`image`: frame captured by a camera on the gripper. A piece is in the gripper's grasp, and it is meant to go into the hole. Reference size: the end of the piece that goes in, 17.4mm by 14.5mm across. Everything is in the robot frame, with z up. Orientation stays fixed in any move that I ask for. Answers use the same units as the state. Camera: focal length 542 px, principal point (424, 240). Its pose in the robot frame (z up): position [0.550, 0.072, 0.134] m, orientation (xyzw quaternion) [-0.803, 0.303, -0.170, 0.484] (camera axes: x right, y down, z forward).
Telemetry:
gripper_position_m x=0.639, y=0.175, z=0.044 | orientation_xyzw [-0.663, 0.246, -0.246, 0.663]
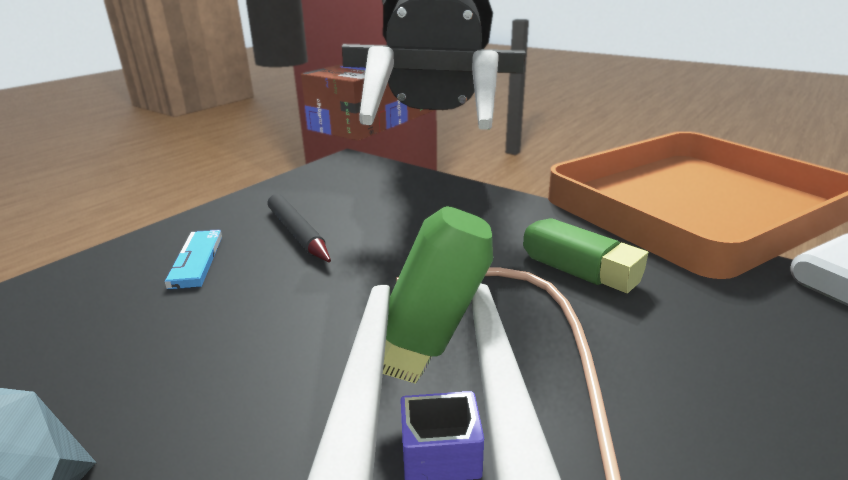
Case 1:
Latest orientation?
[-0.663, 0.246, -0.246, 0.663]

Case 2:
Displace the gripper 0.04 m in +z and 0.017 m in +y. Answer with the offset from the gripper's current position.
x=0.000, y=0.017, z=0.040
